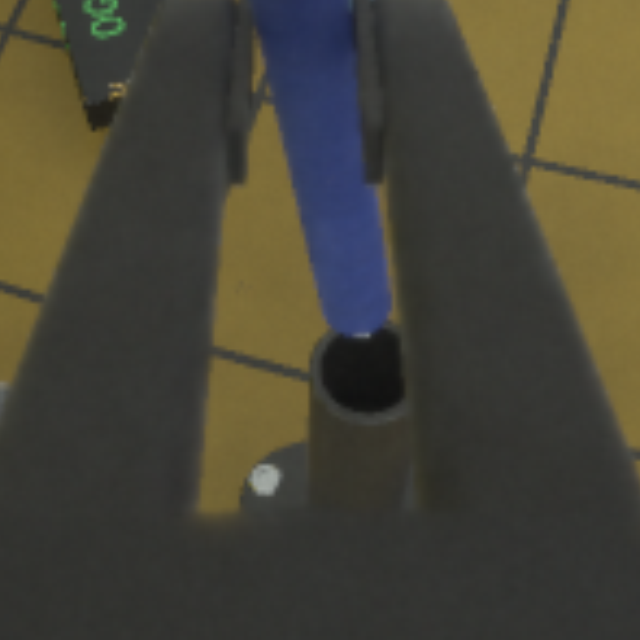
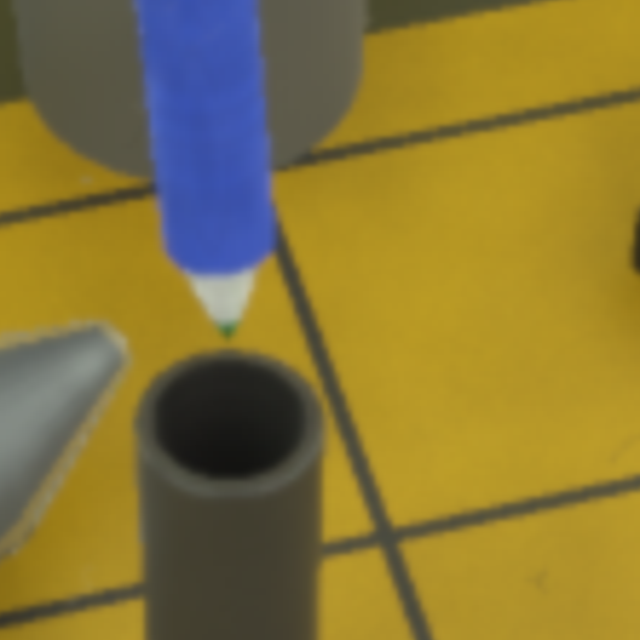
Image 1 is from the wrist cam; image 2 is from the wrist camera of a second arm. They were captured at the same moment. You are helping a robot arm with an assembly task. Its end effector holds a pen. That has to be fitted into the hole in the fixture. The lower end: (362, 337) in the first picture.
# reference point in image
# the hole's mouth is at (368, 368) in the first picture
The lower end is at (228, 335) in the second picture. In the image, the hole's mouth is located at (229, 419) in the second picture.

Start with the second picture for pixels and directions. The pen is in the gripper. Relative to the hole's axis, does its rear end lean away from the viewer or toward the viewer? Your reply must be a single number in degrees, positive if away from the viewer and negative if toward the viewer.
5
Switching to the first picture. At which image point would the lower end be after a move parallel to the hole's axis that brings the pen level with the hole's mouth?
(360, 364)
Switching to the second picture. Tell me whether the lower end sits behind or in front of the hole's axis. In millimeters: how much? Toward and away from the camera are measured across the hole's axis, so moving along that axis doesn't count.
behind, 1.1 mm
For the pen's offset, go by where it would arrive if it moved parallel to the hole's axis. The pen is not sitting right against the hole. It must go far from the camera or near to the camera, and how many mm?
Near to the camera, by 1.1 mm.
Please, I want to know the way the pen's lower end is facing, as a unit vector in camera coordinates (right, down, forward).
[0.05, 0.62, 0.79]
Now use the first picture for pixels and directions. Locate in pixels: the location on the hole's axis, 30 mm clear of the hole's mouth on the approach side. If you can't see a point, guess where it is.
(378, 267)
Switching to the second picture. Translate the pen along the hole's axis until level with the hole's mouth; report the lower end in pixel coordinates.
(229, 408)
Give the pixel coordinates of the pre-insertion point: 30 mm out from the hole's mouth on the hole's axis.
(225, 158)
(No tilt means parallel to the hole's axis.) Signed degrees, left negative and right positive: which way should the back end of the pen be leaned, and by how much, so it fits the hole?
+3°
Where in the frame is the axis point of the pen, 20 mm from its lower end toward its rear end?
(209, 139)
